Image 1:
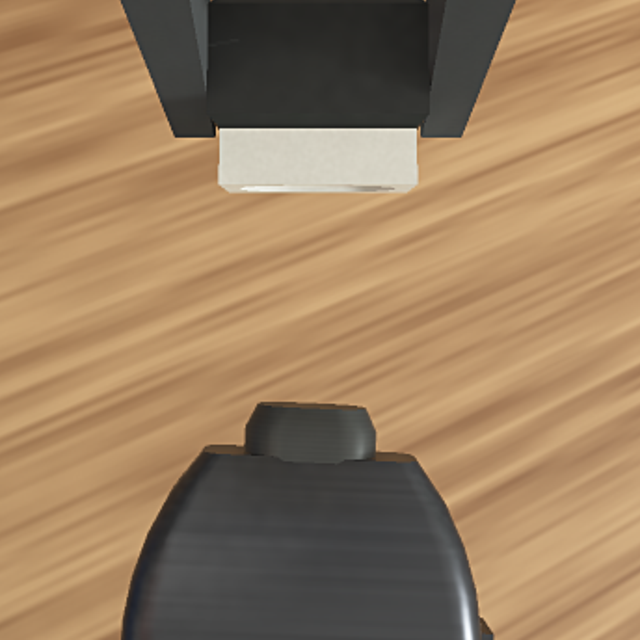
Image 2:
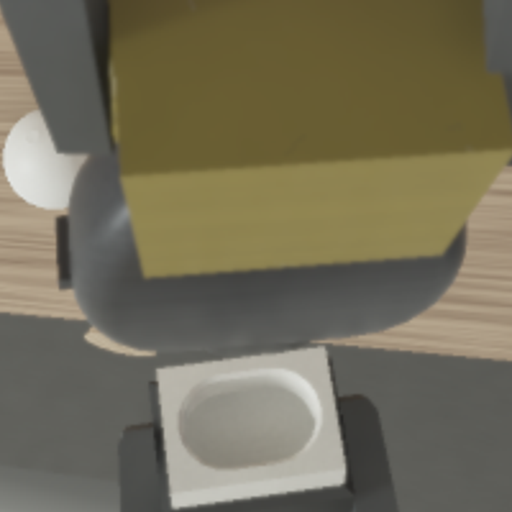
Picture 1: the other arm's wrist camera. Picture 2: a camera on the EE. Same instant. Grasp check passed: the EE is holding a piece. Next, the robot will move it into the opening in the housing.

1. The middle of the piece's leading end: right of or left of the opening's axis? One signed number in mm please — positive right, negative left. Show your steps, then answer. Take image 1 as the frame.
Tip at (312, 405), opening at (318, 188)
Gap along the axis ≈ 27.6 mm
Pushed straight in, it lands at (312, 190)
Its miss has a component of 5.9 px left
Scale that way ≈ 7.66 px/mm
Offset = 5.9 / 7.66 = 0.8 mm
Answer: -0.8
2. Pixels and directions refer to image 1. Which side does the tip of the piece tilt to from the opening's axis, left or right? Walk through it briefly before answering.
Tip at (312, 405)
20 mm back along its center line: (304, 570)
If it were straight, that would be at (311, 569)
The difference has a component of 7.6 px left
At about 7.98 px/mm, that's 7.6 / 7.98 = 1.0 mm
Its back end leans asin(1.0 / 20) = 3° that way, so its tip points right
Answer: Right
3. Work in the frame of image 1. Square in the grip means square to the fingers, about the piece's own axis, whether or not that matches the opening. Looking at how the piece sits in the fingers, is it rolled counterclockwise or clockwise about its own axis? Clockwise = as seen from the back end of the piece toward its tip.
Counterclockwise
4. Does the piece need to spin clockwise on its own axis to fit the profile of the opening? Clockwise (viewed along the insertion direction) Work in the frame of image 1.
No
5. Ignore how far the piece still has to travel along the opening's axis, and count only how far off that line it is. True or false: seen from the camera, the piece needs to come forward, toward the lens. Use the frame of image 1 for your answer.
True
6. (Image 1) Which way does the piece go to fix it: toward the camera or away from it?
Toward the camera, 2.8 mm.
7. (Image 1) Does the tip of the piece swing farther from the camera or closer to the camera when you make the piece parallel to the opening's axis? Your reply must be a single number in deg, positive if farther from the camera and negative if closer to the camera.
-2
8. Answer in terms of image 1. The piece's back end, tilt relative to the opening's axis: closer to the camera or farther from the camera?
Closer
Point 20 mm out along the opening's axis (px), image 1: (318, 346)
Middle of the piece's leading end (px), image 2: (252, 322)
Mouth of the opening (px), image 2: (249, 418)
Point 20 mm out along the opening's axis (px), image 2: (249, 366)
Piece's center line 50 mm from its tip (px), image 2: (279, 146)
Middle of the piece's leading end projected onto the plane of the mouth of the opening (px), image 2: (252, 398)
